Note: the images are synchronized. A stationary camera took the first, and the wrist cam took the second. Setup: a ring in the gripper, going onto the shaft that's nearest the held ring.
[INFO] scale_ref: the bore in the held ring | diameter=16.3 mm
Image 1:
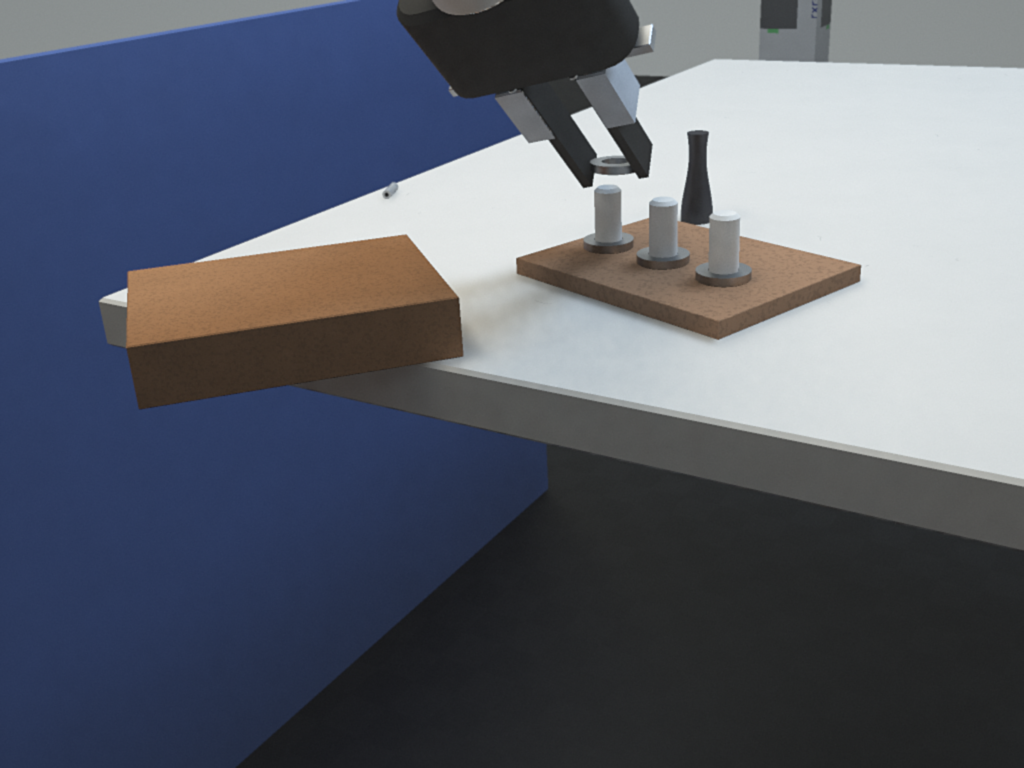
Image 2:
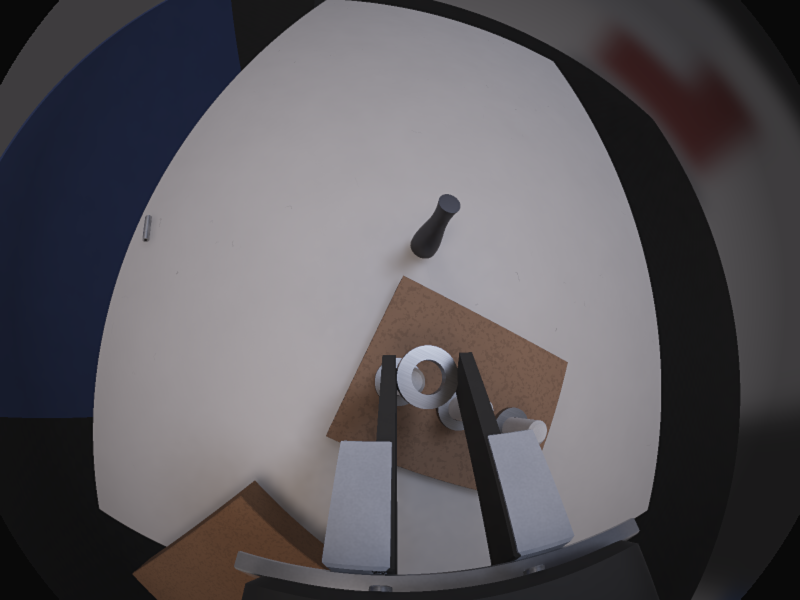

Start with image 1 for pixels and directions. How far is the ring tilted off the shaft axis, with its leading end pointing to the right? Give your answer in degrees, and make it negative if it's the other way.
-0.2
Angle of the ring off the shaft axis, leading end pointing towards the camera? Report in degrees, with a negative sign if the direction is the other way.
0.7
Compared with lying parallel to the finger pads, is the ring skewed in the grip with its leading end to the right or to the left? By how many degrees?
Can't tell exactly from this view: somewhere between 28.0° left and 1.0° right. A closer look or another angle would help.
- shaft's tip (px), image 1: (607, 186)
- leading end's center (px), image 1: (616, 169)
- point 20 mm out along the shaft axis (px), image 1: (606, 151)
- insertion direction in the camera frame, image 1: [0.05, 0.91, 0.41]
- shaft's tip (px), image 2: (411, 381)
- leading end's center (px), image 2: (425, 377)
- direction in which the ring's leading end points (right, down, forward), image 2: [-0.20, 0.30, 0.93]
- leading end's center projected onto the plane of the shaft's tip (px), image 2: (420, 378)
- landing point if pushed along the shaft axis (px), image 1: (616, 186)
